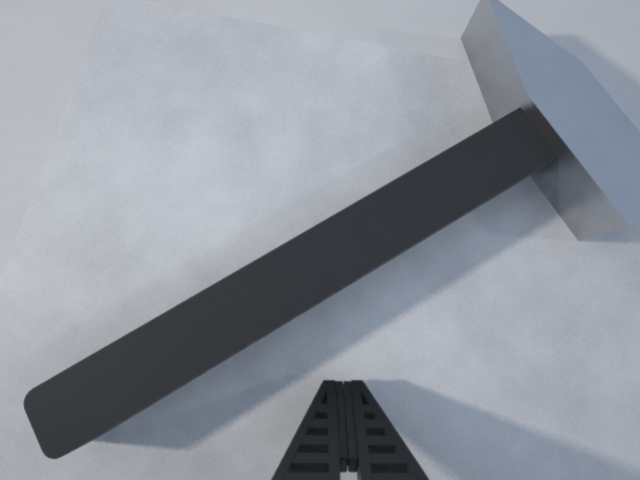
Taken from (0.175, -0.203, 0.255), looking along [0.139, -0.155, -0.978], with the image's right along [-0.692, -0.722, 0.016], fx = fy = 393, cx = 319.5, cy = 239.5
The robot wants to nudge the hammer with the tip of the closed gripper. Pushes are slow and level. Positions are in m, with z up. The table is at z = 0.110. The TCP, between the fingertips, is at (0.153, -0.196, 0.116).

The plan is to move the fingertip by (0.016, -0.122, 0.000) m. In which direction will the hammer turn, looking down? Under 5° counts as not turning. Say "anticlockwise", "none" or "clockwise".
clockwise

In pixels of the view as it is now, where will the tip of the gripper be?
(539, 125)

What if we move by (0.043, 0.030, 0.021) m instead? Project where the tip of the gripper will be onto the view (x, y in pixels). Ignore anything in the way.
(167, 361)

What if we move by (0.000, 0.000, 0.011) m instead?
(345, 392)

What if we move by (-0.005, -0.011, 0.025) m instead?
(390, 383)

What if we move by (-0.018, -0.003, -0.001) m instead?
(387, 419)
